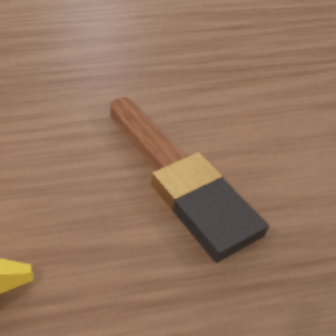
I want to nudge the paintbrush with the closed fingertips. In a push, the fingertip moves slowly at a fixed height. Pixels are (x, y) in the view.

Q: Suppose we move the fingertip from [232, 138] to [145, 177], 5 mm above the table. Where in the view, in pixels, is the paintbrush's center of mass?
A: [180, 174]

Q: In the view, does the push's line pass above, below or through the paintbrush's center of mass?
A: Above it

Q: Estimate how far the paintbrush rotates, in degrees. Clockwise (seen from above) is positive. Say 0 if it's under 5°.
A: -22
